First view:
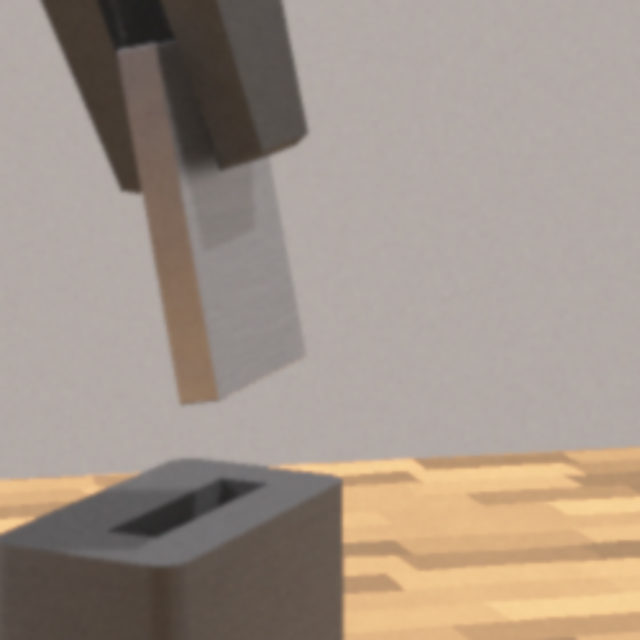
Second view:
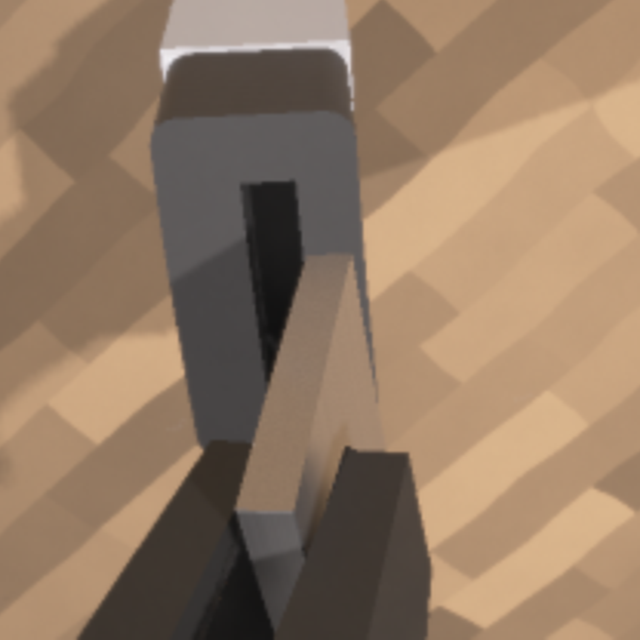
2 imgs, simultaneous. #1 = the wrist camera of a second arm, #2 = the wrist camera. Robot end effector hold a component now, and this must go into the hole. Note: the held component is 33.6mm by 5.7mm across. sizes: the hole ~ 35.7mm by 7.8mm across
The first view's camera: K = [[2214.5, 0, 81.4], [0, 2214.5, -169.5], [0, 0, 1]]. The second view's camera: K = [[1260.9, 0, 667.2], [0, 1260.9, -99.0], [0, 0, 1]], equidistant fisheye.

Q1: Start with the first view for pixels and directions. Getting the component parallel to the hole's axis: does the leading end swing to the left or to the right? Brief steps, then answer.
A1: Leading end at [246, 380]
30 mm back along its center line: [206, 164]
If it were straight, that would be at [244, 161]
The difference has a component of 37.4 px to the left
At about 7.18 px/mm, that's 37.4 / 7.18 = 5.2 mm
Its back end leans asin(5.2 / 30) = 10° that way, so its leading end points to the right
Answer: left
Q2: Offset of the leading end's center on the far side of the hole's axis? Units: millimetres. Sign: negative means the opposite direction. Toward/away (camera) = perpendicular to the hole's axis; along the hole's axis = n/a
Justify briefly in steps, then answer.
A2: The first view: leading end at [246, 380], hole at [190, 506]
The second view: leading end at [349, 362], hole at [280, 292]
Let g be the gap along the axis, d the offset away from the first view's camera, and s the offset to the right in the first view
s ≈ 7.8 mm
In the first view it looks 16.7 mm out along the axis: 0.97 g + 0.23 d = 16.7
In the second view it looks 9.1 mm out along the axis: 0.52 g - 0.73 d - 0.44 s = 9.1
Solving: g = 18.2 mm, d = -4.2 mm
Answer: -4.2
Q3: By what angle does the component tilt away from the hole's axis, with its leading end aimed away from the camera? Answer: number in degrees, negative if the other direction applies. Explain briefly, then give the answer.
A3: If it were straight, the component would be seen about 80° from end-on
It's seen about 83° from end-on
Its back end leans 83 - 80 = 3° further from the camera, so its leading end points nearer to the camera
Answer: -3
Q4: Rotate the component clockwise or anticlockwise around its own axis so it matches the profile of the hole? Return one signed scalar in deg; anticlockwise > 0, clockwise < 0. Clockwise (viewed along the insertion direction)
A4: -4
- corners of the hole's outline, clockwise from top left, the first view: [105, 531], [221, 477], [269, 483], [157, 538]
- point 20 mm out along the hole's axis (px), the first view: [189, 361]
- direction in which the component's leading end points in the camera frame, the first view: [0.17, 0.98, -0.13]
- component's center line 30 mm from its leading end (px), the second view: [319, 517]
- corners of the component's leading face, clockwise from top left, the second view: [307, 254], [352, 253], [388, 458], [347, 458]
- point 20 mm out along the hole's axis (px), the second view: [282, 372]
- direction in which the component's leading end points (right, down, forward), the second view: [-0.10, -0.27, 0.96]
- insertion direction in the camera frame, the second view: [-0.28, -0.24, 0.93]
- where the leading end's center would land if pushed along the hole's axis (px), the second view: [341, 290]
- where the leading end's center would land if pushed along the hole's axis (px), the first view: [247, 514]
